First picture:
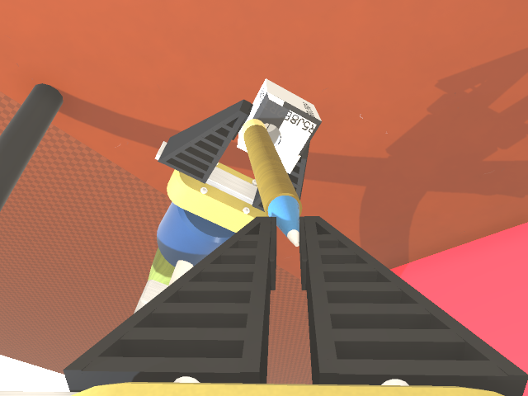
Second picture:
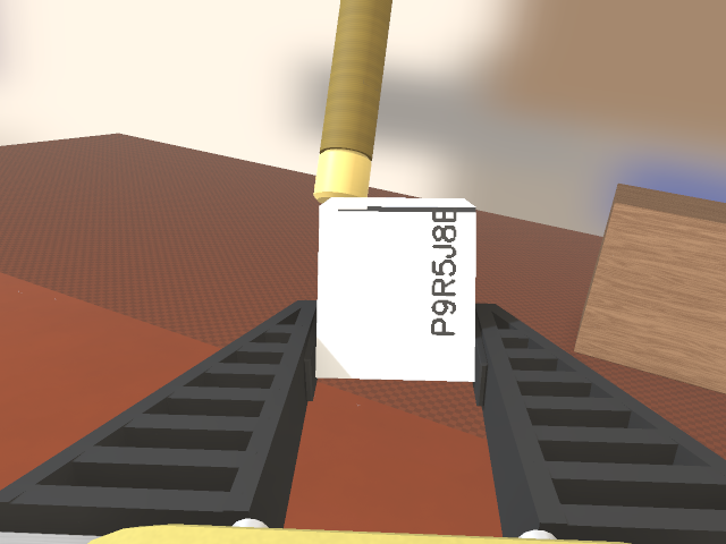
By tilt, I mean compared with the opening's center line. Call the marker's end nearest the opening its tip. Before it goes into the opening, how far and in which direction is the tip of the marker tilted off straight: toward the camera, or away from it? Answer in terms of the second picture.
3° toward the camera

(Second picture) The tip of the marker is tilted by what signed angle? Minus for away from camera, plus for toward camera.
+3°

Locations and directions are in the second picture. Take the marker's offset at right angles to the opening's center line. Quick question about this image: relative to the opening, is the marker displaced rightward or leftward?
It's displaced leftward.

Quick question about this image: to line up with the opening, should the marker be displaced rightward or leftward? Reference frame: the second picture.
It should be displaced rightward.

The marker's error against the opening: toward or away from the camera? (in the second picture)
Away

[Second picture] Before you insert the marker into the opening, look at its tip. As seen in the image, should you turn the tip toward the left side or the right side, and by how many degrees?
The right side, 6 degrees

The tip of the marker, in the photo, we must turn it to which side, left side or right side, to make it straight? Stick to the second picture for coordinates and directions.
right

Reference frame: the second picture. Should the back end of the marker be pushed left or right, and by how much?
Left, 6°
